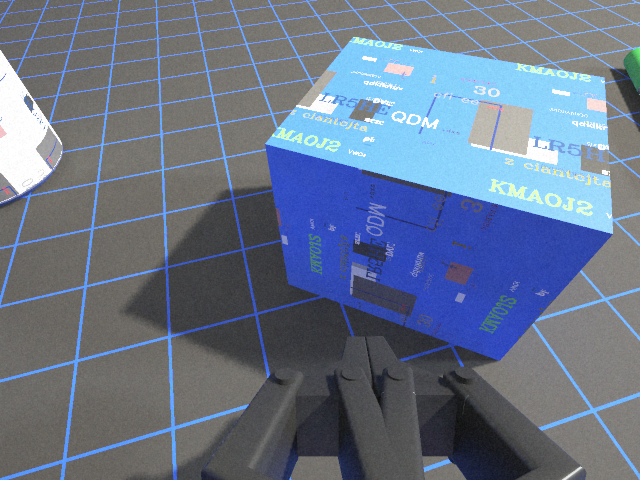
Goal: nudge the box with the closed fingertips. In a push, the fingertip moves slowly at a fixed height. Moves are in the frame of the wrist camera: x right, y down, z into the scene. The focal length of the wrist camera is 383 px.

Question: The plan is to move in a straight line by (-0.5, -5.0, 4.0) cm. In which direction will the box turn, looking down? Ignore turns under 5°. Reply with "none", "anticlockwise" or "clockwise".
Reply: clockwise
